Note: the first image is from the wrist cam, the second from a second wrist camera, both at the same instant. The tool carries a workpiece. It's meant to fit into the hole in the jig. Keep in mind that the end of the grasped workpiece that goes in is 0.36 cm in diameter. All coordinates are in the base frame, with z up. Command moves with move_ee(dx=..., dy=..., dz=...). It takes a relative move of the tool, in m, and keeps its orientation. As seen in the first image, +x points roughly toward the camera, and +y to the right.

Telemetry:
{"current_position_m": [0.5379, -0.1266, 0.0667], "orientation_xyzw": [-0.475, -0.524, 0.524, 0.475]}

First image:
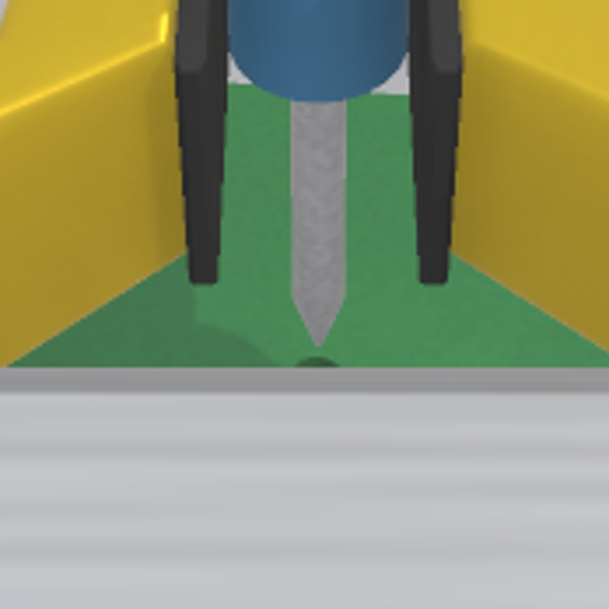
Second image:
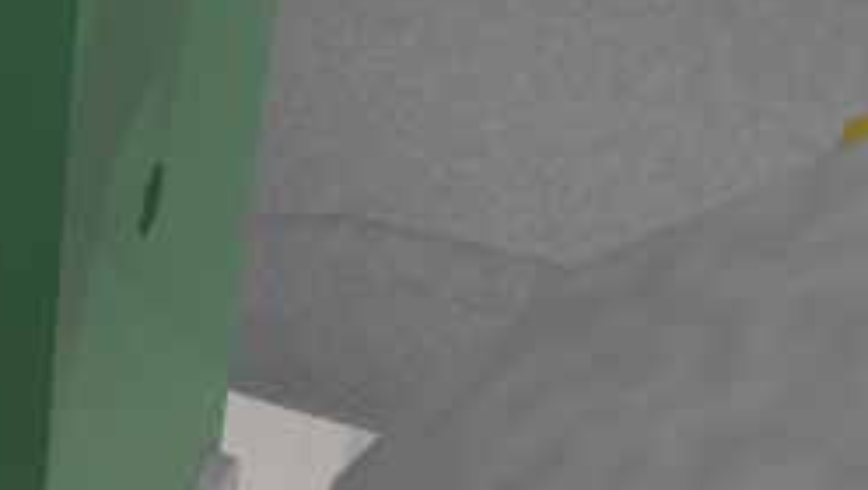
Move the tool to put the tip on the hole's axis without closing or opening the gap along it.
move_ee(dx=0.0000, dy=-0.0002, dz=0.0000)

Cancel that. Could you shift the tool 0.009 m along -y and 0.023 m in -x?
move_ee(dx=-0.0230, dy=-0.0090, dz=0.0000)
